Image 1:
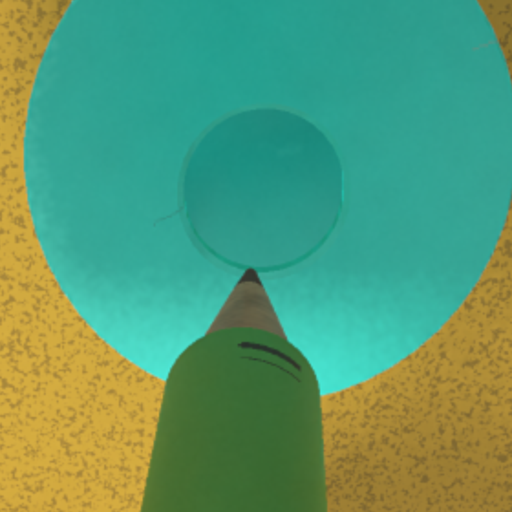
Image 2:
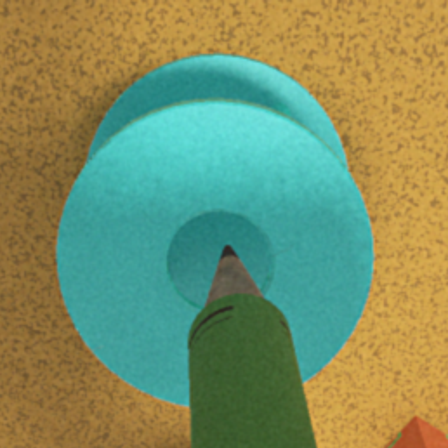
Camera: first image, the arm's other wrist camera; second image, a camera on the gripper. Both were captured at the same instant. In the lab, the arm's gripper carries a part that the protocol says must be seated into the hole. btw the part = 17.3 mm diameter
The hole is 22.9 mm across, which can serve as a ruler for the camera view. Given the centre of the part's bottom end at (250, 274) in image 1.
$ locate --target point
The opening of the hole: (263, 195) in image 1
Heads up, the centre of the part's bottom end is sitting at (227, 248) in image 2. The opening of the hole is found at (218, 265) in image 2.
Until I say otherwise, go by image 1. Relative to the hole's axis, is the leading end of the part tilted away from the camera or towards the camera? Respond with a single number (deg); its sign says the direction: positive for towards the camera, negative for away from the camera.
-1
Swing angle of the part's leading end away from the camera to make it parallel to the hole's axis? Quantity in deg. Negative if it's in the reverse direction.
-1
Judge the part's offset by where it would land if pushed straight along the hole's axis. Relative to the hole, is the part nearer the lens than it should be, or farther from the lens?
Farther
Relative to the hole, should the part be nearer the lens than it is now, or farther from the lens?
Nearer
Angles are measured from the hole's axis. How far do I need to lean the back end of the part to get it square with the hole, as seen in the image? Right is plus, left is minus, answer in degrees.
3°
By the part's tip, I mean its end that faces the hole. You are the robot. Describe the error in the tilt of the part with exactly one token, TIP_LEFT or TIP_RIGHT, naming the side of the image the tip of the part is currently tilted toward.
TIP_RIGHT
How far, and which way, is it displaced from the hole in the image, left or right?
2.7 mm left
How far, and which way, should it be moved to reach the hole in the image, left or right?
2.7 mm right
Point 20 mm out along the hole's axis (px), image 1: (268, 245)
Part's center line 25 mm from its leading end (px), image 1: (245, 347)
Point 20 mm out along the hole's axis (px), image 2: (218, 305)
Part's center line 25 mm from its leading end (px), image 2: (234, 303)
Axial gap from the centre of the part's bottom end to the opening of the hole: 10.0 mm
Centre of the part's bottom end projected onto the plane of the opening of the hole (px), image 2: (227, 231)
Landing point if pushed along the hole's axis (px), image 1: (249, 248)
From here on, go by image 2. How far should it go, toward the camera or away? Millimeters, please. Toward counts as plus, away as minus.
-7.6 mm
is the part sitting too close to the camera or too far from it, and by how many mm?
too close to the camera, 7.6 mm
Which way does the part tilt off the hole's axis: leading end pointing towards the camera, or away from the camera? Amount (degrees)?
1 deg towards
